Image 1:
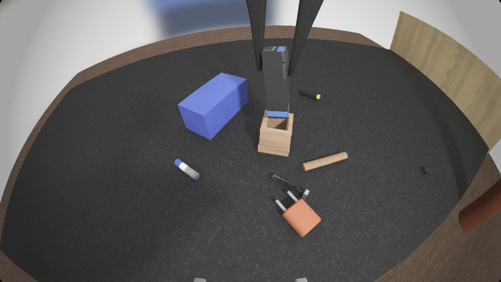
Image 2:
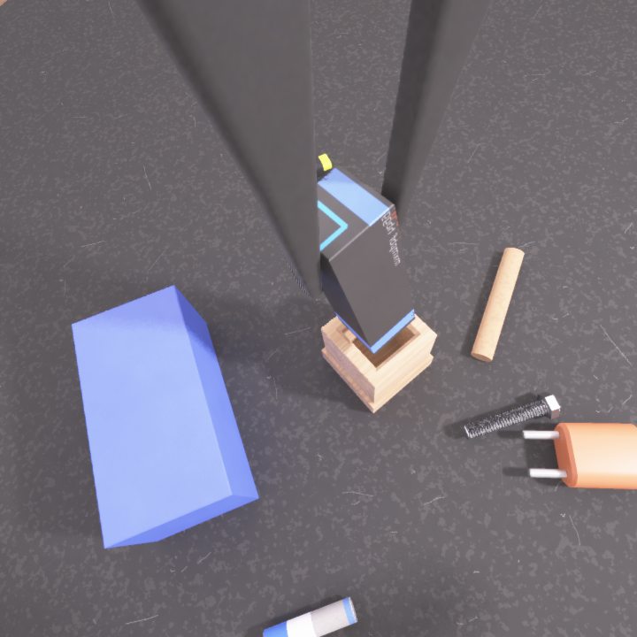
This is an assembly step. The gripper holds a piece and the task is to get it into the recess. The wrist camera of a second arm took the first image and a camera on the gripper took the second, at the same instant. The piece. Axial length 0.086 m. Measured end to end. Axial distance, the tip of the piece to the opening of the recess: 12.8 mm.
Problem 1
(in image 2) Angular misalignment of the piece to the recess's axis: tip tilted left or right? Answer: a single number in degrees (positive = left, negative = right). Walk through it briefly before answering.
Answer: Tip at (376, 319)
50 mm back along its center line: (356, 267)
If it were straight, that would be at (379, 265)
The difference has a component of 22.7 px left
At about 2.64 px/mm, that's 22.7 / 2.64 = 8.6 mm
Its tail end leans asin(8.6 / 50) = 10° that way, so its tip points right
=> -10
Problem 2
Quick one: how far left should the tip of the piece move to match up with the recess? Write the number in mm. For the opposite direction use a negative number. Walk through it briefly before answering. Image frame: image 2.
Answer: Tip at (376, 319), recess at (377, 331)
Gap along the axis ≈ 12.8 mm
Pushed straight in, it lands at (376, 329)
Its miss has a component of 2.0 px left
Scale that way ≈ 1.98 px/mm
Offset = 2.0 / 1.98 = 1.0 mm
=> -1.0
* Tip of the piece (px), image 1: (278, 113)
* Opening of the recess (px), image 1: (277, 120)
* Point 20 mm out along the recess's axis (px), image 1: (279, 109)
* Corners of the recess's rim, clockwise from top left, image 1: (269, 113), (288, 116), (286, 129), (266, 126)
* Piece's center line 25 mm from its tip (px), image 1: (278, 96)
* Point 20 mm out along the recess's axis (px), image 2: (378, 315)
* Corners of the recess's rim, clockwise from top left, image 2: (340, 329), (379, 298), (415, 333), (376, 366)
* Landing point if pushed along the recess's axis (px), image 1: (277, 120)
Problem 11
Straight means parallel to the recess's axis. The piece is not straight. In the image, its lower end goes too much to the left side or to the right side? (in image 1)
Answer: right
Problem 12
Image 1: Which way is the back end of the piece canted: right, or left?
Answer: It's canted left.
